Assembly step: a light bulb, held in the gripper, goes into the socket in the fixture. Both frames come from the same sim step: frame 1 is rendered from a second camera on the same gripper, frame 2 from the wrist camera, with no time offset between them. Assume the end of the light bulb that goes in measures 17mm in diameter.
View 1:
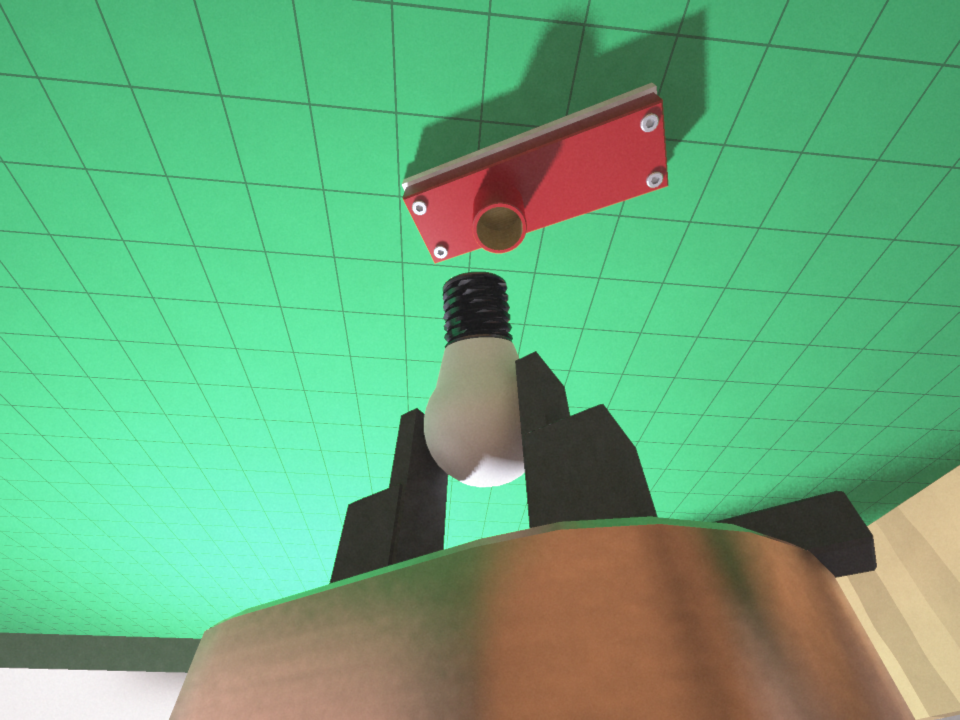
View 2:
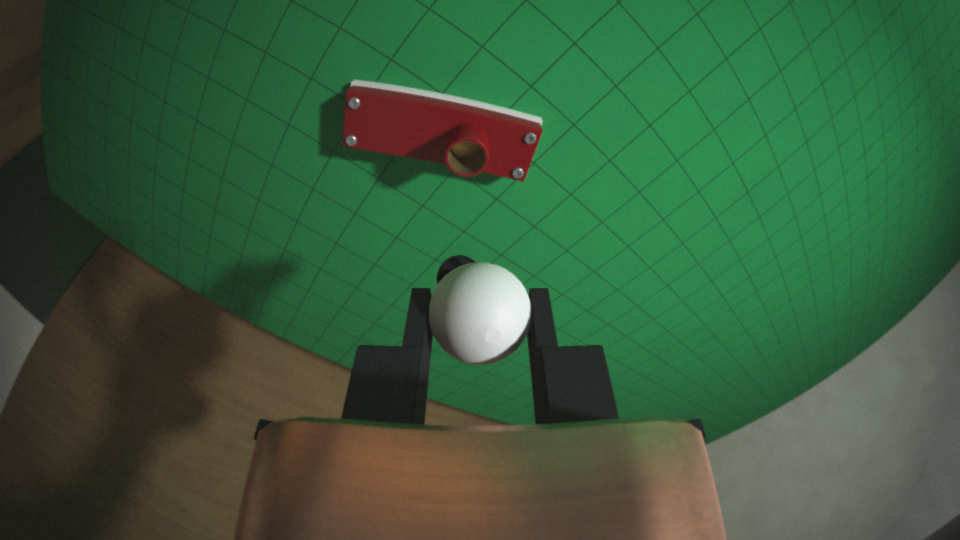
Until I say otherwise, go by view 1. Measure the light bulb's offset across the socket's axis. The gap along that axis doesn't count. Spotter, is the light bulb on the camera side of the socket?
Yes
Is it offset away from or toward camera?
Toward
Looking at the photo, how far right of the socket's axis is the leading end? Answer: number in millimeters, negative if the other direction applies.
-8.0
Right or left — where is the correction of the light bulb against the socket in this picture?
Right
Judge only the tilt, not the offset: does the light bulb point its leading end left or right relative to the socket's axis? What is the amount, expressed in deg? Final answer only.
3 deg left
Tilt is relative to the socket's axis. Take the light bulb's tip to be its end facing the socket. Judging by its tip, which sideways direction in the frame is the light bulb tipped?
Left
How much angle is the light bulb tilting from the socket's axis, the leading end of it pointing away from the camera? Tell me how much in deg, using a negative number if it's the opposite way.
-30
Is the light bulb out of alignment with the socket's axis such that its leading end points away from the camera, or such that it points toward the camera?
toward
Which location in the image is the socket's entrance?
[499, 229]
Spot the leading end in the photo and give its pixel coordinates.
[474, 286]
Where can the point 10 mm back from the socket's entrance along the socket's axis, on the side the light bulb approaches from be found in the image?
[500, 242]
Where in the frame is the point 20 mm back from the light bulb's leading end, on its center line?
[480, 361]
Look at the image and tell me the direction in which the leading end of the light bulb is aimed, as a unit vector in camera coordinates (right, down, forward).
[-0.07, -0.96, 0.29]
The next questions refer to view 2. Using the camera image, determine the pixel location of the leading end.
[458, 276]
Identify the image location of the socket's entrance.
[466, 158]
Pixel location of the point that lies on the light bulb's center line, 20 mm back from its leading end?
[469, 295]
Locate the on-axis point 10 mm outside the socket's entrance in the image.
[466, 167]
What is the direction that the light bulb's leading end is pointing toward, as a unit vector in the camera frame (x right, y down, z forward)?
[-0.22, -0.27, 0.94]
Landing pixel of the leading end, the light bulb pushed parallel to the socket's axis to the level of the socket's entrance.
[464, 188]
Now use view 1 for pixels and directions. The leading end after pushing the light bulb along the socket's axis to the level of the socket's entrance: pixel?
[477, 190]
